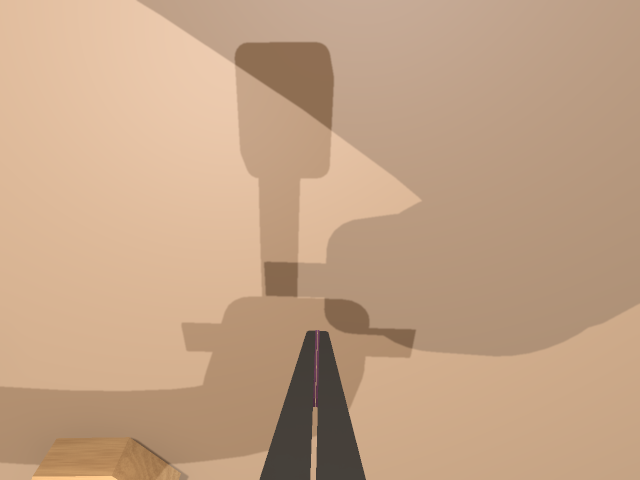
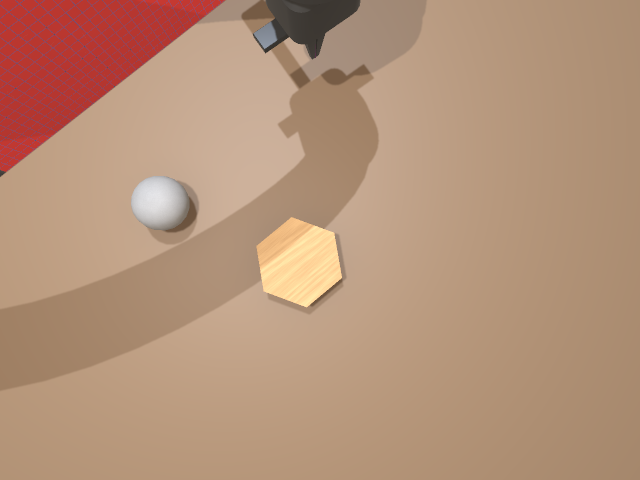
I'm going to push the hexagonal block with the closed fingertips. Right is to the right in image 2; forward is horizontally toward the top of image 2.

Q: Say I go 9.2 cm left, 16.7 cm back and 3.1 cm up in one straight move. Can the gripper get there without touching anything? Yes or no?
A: Yes
